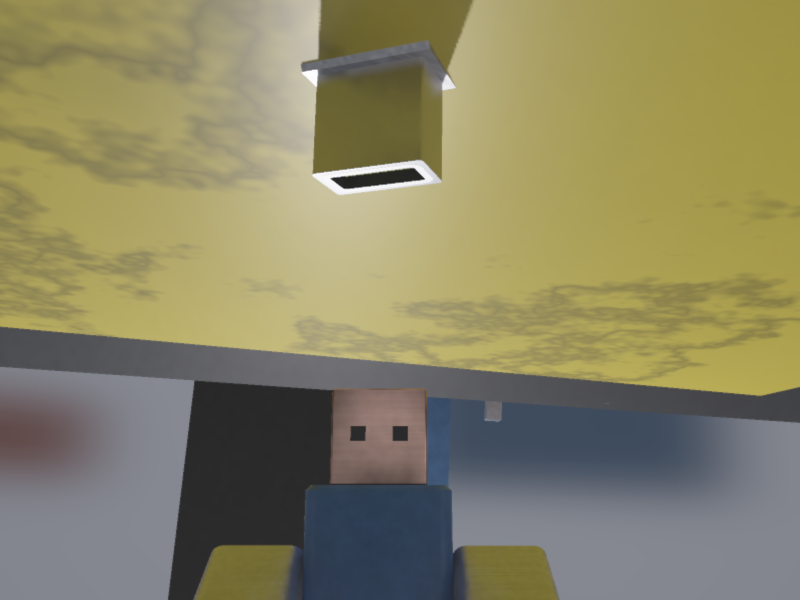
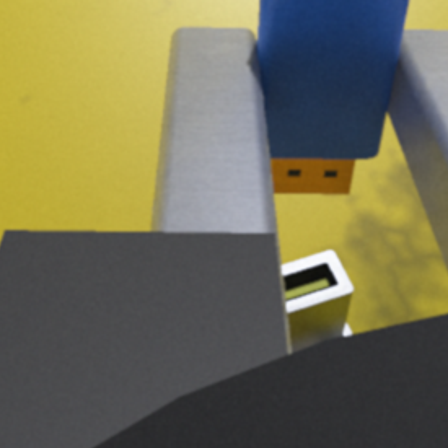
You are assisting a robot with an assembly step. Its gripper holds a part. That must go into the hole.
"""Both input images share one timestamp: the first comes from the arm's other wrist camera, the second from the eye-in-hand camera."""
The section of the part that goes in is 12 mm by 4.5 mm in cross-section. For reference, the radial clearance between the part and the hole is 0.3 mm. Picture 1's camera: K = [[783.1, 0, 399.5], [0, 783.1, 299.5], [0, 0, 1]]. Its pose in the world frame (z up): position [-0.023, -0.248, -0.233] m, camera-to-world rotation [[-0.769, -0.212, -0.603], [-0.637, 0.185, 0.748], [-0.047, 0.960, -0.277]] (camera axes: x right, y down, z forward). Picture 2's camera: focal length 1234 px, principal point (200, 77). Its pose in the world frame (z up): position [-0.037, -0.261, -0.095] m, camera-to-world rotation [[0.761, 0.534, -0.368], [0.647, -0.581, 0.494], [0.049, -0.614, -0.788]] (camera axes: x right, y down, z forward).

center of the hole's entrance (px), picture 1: (377, 178)
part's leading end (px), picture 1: (379, 390)
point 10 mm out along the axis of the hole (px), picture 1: (375, 248)
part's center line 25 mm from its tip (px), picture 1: (378, 596)
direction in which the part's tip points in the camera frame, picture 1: [0.00, -0.96, 0.27]
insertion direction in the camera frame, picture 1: [0.02, -0.98, 0.21]
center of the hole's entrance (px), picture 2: (299, 283)
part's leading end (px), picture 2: (309, 182)
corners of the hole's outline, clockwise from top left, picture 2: (259, 282), (327, 261), (340, 285), (271, 307)
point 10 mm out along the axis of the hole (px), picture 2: (304, 250)
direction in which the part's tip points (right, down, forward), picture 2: [0.00, 0.62, 0.78]
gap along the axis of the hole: 29.4 mm
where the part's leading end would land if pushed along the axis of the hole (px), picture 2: (293, 288)
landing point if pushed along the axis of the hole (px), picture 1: (385, 176)
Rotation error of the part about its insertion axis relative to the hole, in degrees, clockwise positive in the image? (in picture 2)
+21
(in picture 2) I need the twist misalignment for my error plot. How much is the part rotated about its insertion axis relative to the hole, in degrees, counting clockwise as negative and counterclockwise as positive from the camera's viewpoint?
-21°
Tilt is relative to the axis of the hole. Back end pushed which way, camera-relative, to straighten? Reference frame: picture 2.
Away from the camera.
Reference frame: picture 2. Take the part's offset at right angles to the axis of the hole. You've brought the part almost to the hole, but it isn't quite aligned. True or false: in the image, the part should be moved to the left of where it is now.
False
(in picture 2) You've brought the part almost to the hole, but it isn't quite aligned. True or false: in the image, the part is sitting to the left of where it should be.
True
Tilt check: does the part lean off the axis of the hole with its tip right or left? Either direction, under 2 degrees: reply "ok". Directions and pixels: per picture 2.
ok
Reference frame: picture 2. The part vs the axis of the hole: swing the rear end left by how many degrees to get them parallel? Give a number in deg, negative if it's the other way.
-1
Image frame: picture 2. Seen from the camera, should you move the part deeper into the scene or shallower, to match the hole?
Deeper
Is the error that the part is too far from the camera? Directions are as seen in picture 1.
No
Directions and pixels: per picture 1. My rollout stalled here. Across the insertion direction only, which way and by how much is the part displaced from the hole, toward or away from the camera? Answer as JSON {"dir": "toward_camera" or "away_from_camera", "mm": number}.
{"dir": "toward_camera", "mm": 1.0}
